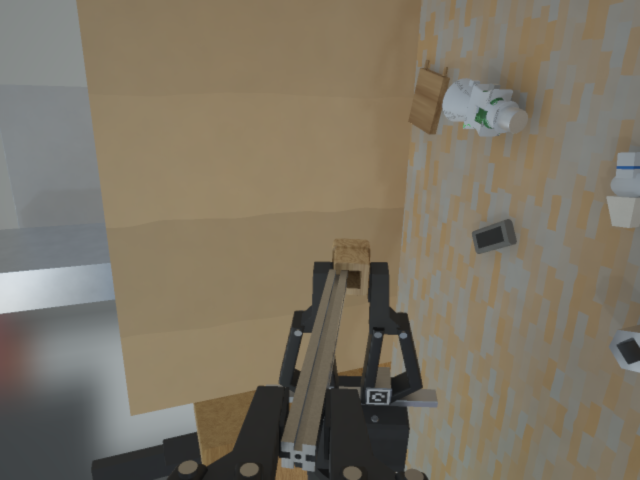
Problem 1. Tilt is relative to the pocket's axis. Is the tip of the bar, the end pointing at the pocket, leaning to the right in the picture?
Yes
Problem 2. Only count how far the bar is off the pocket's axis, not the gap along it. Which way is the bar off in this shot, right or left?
It's off to the left.
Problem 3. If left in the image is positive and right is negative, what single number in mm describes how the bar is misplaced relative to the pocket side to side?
+7.0 mm
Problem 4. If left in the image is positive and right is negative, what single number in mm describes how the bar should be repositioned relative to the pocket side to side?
-7.0 mm
